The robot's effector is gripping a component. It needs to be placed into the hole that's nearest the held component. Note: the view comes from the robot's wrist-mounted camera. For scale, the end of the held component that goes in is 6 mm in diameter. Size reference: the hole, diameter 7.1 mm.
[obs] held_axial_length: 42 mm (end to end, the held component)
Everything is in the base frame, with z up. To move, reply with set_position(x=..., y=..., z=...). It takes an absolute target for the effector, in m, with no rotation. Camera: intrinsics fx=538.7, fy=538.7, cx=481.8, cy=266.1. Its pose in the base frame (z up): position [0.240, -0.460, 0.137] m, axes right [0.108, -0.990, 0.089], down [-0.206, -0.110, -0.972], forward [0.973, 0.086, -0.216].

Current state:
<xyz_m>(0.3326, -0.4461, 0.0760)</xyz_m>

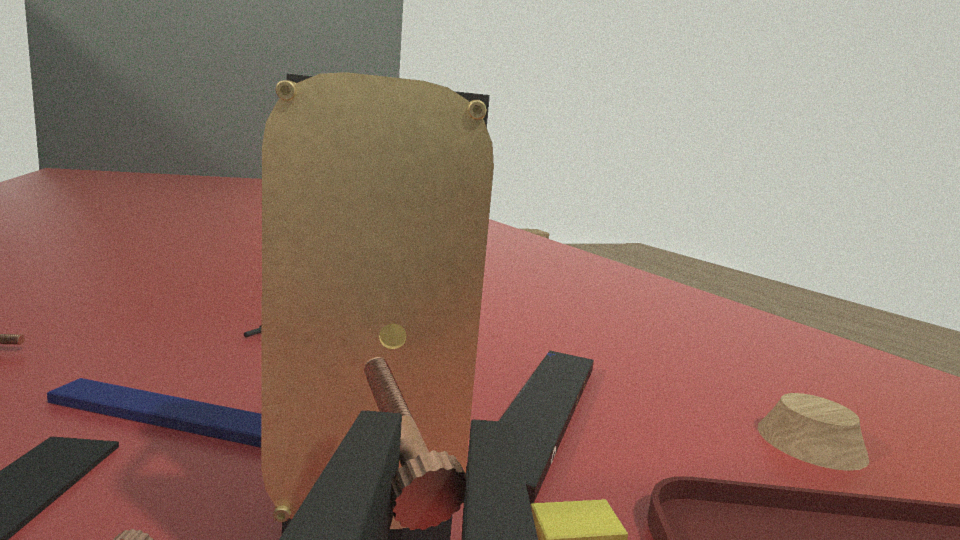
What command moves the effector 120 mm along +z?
set_position(x=0.3326, y=-0.4461, z=0.1960)

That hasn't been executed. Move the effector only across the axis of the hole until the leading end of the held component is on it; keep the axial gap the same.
set_position(x=0.3334, y=-0.4495, z=0.0797)
